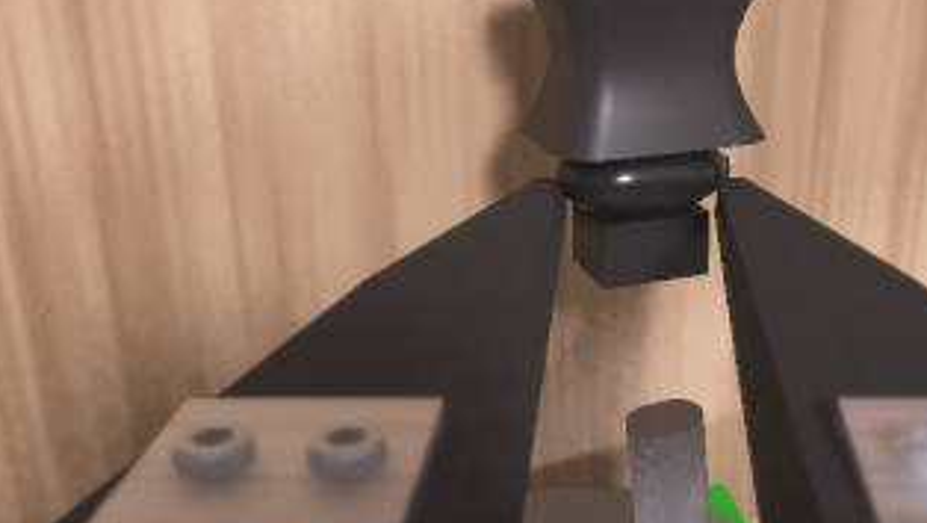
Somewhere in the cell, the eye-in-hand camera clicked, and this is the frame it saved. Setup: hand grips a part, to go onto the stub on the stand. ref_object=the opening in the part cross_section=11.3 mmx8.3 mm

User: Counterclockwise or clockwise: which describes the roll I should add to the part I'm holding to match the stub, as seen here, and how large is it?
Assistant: Clockwise, 6°.

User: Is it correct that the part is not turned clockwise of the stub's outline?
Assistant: Yes

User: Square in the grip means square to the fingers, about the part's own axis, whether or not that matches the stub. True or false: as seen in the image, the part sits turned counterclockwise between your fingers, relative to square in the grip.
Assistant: True

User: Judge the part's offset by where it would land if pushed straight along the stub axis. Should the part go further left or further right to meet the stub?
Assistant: right

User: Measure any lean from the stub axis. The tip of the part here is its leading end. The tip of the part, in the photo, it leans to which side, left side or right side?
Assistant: left

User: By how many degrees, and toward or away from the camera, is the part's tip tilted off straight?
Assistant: 8 degrees, toward the camera.

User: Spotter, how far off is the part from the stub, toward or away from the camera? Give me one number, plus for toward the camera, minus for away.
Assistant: -7.8 mm

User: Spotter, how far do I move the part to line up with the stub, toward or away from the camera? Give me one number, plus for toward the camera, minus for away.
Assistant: +7.8 mm
